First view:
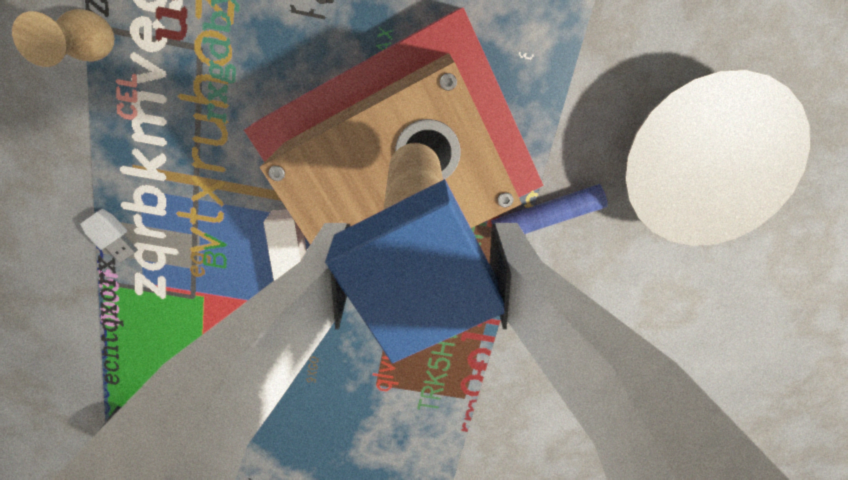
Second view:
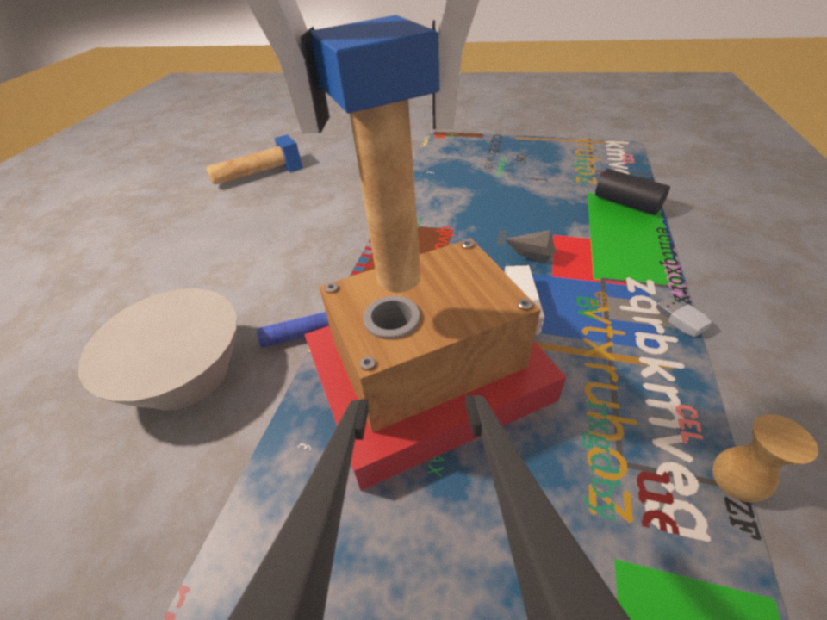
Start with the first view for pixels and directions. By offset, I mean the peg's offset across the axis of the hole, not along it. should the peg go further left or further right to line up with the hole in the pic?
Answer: further right
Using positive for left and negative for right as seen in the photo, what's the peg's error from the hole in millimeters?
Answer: +5.3 mm
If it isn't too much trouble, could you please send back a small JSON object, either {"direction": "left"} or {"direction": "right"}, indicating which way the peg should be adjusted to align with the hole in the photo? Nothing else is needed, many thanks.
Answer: {"direction": "right"}
